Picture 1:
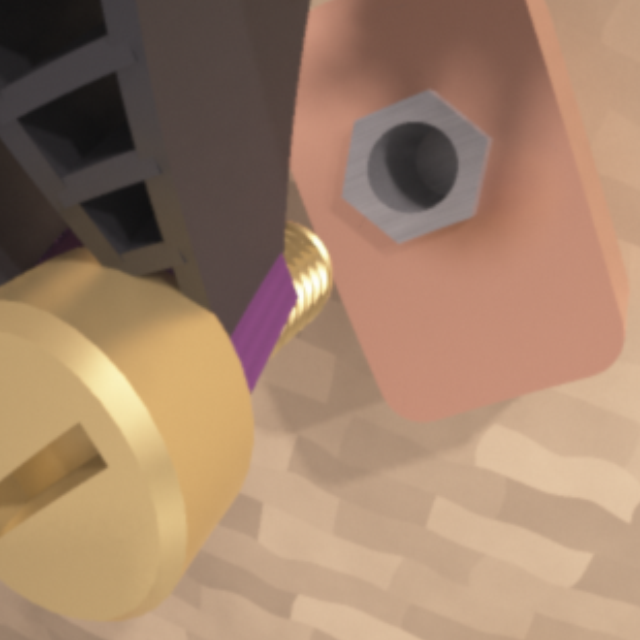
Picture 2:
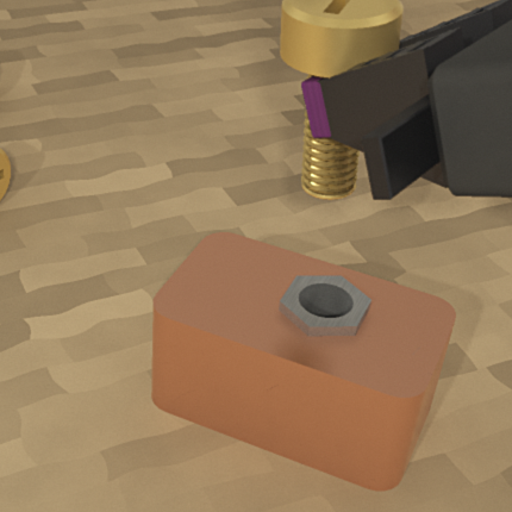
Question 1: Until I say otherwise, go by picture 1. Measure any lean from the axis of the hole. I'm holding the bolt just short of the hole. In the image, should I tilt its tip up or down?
Down

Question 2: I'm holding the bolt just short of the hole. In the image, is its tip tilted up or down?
Up

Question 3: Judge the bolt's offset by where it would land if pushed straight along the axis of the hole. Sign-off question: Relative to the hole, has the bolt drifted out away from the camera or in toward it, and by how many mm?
Out away from the camera, 15.7 mm

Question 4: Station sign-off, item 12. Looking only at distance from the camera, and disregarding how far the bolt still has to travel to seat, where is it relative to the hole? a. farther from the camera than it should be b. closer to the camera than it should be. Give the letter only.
a

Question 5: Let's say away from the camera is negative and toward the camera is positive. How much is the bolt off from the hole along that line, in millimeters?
-15.7 mm

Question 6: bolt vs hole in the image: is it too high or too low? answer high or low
low

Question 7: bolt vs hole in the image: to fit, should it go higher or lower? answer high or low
high

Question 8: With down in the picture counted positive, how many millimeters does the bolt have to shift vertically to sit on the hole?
-10.9 mm
